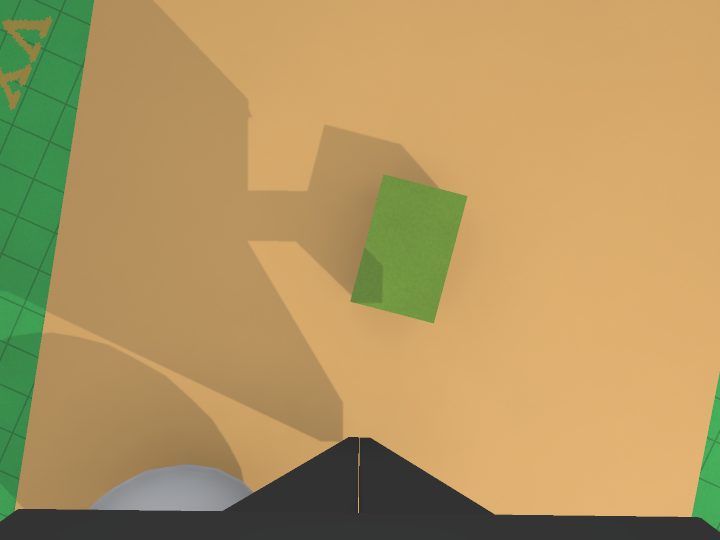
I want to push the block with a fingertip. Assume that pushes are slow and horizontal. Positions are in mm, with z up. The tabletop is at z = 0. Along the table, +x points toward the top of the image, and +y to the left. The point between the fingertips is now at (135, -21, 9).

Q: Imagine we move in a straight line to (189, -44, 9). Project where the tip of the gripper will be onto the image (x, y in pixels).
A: (433, 283)

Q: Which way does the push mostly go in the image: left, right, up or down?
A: up

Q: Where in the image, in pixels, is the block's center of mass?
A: (405, 249)

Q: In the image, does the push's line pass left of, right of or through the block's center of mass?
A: Right of it

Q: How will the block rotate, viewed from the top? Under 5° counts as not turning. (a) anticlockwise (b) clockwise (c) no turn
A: a

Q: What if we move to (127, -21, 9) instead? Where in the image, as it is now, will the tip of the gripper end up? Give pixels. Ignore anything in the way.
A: (359, 482)

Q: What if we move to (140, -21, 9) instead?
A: (358, 439)

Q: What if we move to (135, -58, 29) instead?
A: (493, 486)

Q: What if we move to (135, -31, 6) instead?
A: (389, 452)
